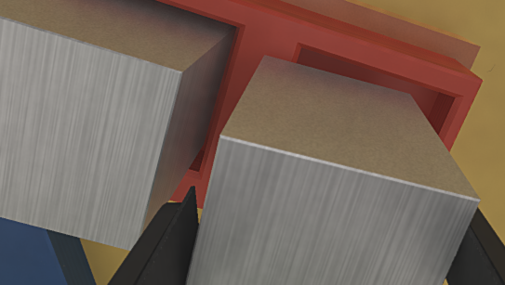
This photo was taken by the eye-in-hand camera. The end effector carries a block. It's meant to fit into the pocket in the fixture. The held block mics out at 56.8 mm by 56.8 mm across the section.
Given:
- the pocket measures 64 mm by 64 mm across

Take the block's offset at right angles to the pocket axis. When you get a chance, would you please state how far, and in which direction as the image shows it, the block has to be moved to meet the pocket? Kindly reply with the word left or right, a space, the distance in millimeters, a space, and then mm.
right 13.5 mm

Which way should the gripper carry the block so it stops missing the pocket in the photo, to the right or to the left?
It should carry it to the right.

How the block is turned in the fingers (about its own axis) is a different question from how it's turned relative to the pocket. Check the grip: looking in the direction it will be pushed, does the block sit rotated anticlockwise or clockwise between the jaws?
It sits rotated clockwise between the jaws.

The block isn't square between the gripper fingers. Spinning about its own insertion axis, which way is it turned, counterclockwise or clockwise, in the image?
clockwise

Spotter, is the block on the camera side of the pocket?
Yes

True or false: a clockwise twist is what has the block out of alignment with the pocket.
False

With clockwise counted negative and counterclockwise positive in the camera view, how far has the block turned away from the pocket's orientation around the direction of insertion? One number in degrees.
+3°
